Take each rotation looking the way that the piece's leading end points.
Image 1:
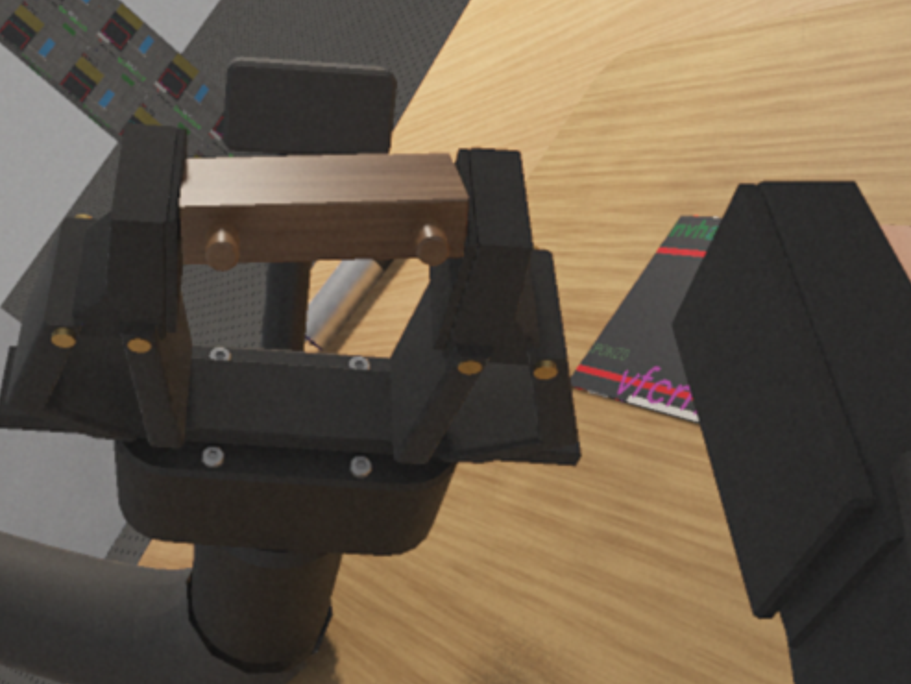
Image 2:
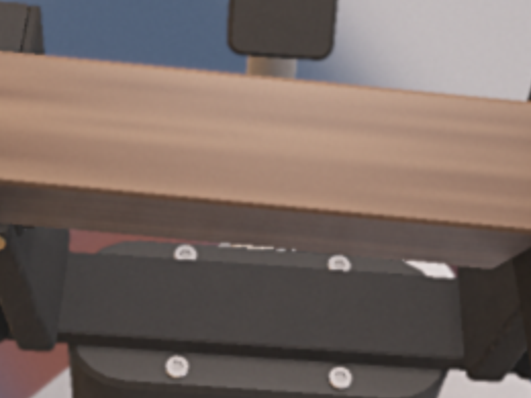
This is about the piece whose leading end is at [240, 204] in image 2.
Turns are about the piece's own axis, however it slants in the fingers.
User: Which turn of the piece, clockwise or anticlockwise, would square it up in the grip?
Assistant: Anticlockwise
